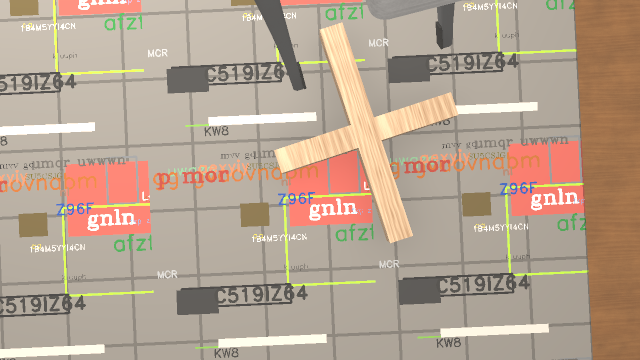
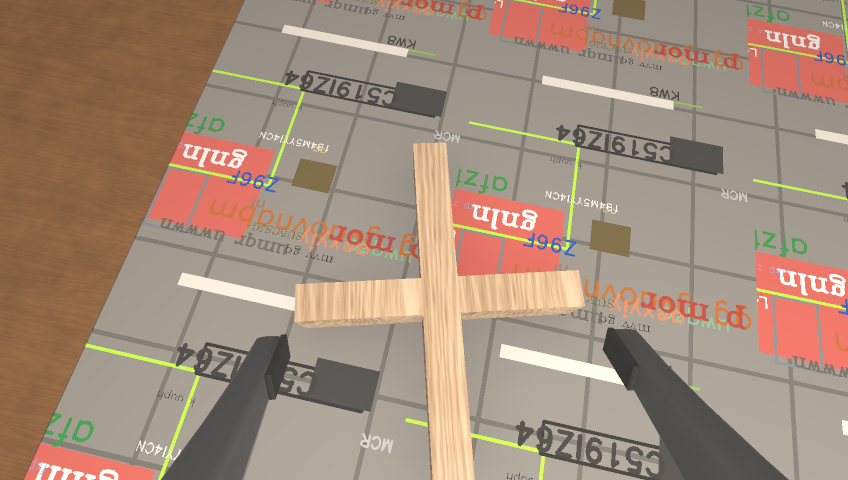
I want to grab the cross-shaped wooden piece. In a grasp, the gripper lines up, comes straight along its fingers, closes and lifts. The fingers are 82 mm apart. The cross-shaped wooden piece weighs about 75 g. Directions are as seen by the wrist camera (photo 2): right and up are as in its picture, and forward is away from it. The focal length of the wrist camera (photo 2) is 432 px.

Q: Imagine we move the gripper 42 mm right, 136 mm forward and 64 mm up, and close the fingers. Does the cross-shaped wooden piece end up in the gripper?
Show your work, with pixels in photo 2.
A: Open fingertips: (436, 175) and (578, 174)
Their height above the table: 9 mm
Way in: a finger hits the cross-shaped wooden piece at (439, 195).
Answer: No
